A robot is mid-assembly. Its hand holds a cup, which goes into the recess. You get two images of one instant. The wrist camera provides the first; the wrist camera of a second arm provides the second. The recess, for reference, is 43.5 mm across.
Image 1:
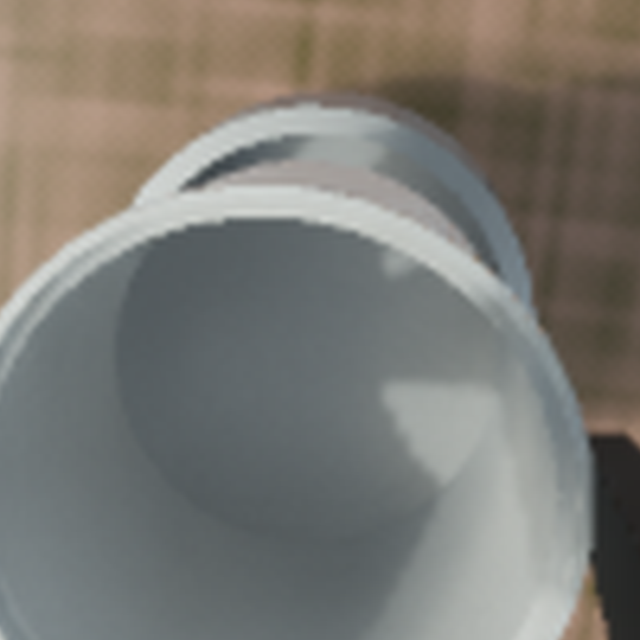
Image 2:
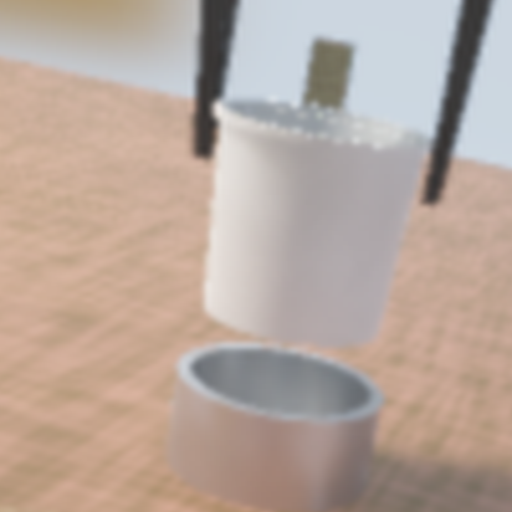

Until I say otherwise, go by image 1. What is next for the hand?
It's lined up and straight, so slide it straight in.
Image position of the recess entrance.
[314, 324]
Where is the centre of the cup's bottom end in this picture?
[305, 360]
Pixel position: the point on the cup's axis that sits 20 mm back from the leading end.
[290, 416]
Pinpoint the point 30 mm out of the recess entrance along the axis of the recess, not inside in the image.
[295, 398]
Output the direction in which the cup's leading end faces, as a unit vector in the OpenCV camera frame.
[0.02, -0.35, 0.94]
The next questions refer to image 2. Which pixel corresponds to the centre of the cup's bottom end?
[292, 316]
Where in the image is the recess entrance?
[281, 379]
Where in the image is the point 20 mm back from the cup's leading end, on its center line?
[306, 233]
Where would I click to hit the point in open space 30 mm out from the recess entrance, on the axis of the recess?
[302, 258]
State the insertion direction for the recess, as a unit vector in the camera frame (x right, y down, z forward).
[-0.17, 0.93, 0.32]
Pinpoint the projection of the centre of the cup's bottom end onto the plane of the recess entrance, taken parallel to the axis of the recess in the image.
[281, 379]
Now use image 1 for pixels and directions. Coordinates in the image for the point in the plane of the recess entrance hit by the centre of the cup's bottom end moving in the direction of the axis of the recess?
[314, 324]
